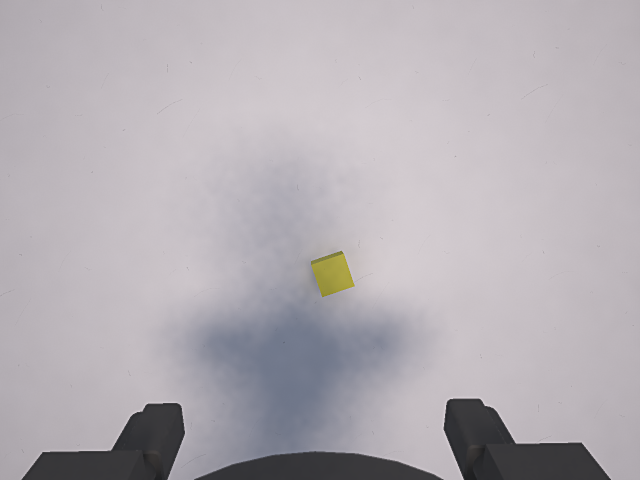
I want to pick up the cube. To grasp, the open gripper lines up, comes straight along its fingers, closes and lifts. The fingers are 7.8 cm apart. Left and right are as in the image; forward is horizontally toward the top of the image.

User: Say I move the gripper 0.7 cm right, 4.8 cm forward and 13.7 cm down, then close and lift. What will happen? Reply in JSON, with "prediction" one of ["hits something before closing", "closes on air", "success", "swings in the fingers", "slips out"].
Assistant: {"prediction": "closes on air"}
